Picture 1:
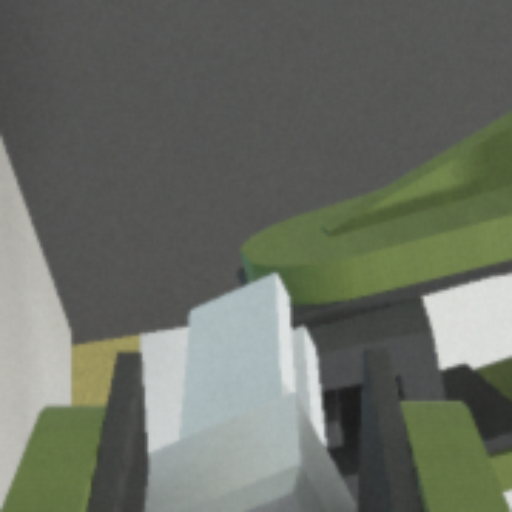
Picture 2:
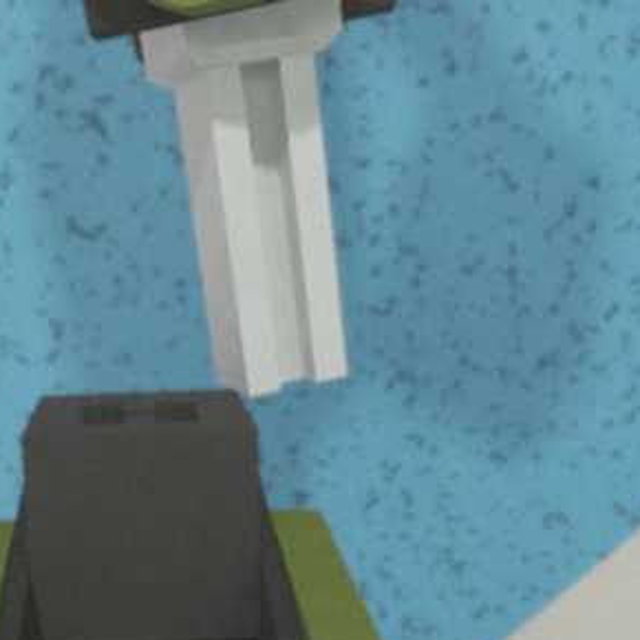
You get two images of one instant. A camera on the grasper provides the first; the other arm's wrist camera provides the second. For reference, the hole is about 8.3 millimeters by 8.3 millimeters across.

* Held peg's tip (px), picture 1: (253, 330)
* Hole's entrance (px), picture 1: (359, 430)
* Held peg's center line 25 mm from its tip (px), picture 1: (255, 500)
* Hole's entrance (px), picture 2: (138, 410)
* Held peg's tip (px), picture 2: (279, 379)
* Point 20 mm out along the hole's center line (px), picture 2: (127, 108)
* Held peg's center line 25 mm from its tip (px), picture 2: (235, 29)
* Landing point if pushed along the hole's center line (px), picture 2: (279, 388)
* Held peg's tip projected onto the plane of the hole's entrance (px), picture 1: (253, 327)
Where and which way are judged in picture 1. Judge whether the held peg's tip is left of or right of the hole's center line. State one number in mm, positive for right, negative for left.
-9
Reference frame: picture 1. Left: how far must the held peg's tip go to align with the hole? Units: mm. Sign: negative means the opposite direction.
-9
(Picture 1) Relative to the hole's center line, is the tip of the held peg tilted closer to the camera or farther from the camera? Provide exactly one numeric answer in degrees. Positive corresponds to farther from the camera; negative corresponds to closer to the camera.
-8
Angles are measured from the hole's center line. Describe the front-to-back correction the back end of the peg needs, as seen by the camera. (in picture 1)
Leaning toward the camera
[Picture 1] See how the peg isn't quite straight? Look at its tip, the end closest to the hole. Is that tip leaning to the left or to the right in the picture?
Left
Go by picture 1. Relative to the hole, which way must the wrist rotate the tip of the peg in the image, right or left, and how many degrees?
Right, 2 degrees
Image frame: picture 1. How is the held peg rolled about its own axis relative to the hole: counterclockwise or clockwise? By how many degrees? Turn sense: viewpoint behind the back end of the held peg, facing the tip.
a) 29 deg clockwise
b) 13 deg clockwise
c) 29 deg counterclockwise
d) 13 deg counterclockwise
d
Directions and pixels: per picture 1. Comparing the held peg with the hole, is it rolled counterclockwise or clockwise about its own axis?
Counterclockwise
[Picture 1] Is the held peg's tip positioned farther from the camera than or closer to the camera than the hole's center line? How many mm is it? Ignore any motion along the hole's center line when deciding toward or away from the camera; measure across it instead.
Closer, 10 mm
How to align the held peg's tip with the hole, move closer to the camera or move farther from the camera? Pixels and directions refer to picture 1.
Farther
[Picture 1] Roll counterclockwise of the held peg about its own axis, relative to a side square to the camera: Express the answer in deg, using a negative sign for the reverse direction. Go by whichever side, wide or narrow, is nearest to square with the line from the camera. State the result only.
25
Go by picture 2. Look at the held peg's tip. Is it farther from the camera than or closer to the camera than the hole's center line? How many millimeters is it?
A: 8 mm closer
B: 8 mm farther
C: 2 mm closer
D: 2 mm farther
B
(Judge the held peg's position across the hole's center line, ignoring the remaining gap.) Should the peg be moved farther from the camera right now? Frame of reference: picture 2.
No
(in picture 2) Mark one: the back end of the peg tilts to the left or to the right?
left
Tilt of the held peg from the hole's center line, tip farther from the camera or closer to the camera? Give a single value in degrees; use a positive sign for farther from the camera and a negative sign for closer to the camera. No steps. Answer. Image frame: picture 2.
1
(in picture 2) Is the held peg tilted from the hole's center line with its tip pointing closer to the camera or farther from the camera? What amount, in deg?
Farther, 1 deg
